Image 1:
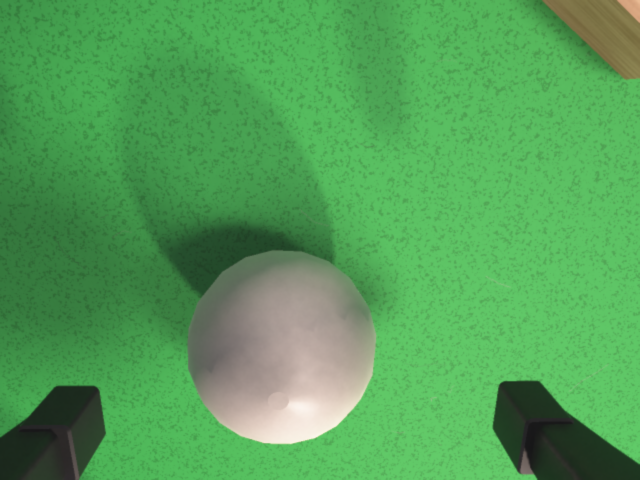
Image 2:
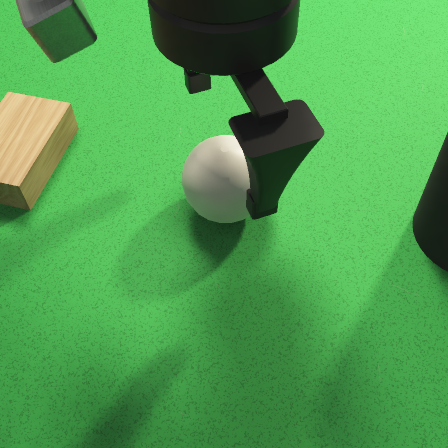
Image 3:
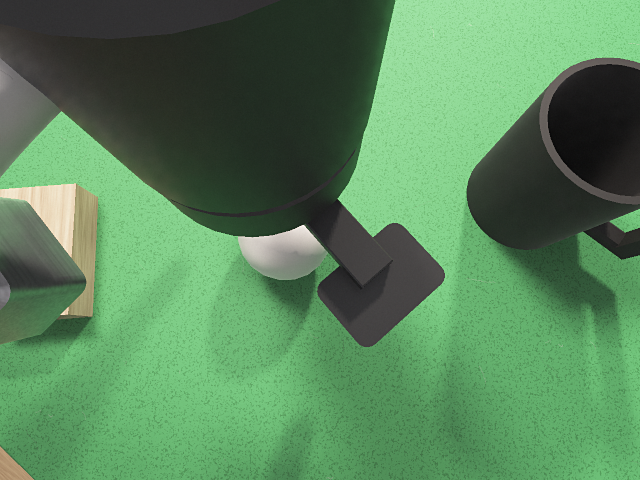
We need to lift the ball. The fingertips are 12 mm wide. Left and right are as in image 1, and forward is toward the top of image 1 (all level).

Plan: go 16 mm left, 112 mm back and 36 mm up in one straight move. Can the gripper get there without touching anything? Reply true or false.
false
